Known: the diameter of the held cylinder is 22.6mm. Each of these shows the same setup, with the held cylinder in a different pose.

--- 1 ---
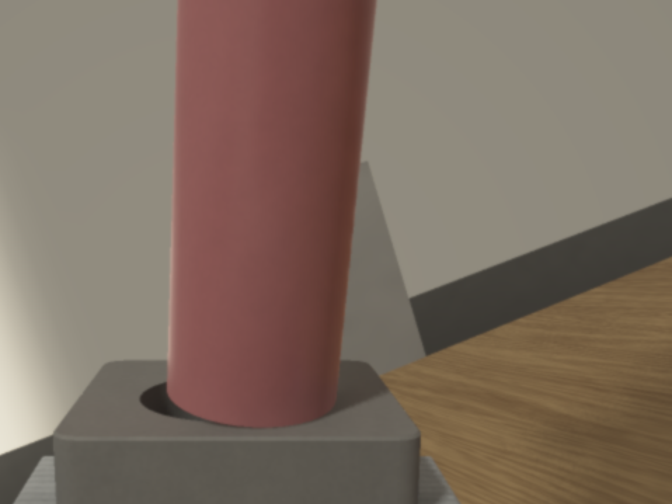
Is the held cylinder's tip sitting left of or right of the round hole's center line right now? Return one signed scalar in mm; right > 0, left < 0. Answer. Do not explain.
+3.5
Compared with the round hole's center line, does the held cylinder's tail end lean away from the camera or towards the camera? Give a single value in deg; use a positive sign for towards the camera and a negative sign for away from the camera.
+8
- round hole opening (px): (225, 396)
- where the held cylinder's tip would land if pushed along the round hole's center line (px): (251, 403)
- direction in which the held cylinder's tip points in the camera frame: [-0.05, 0.95, 0.31]

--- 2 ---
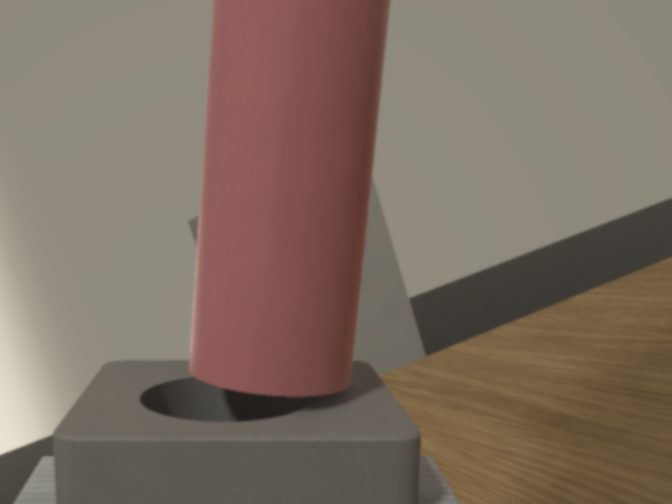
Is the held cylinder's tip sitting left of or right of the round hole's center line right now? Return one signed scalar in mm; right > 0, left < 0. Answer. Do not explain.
+6.1
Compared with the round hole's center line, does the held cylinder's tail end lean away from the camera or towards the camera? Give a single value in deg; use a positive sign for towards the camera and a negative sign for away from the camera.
0
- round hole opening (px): (225, 396)
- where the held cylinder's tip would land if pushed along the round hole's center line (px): (269, 393)
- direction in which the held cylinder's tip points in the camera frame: [-0.08, 0.98, 0.18]

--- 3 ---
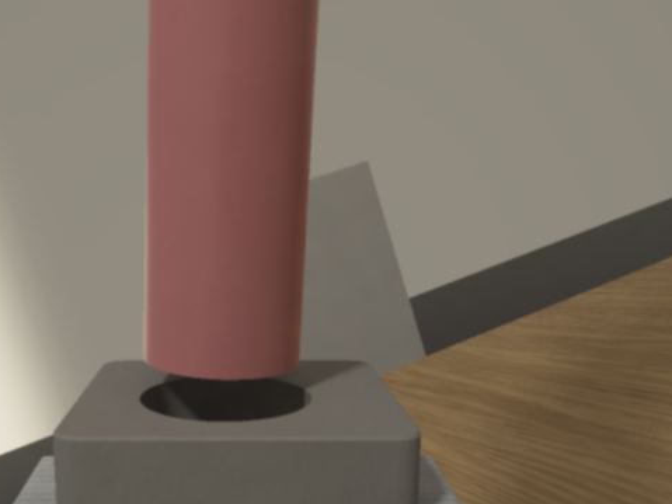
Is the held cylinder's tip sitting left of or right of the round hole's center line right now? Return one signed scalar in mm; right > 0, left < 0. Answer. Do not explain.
-0.6
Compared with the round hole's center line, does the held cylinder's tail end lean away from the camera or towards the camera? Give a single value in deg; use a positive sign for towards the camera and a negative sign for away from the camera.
+1
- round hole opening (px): (225, 396)
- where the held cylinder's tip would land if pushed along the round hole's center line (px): (221, 385)
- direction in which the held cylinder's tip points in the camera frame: [-0.04, 0.98, 0.20]
